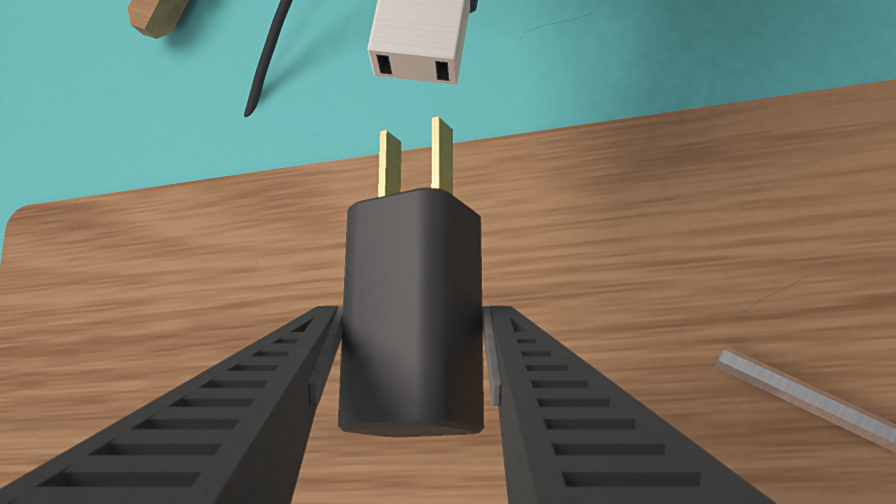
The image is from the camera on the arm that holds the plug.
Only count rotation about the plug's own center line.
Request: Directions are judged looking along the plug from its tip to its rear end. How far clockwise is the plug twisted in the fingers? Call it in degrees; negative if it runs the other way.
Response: 28
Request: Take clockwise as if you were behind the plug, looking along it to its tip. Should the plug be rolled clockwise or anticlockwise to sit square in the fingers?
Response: clockwise
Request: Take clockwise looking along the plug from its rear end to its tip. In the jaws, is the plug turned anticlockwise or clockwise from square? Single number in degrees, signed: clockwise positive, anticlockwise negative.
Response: -28
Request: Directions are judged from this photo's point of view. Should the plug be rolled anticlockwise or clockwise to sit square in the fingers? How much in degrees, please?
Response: clockwise, 28 degrees
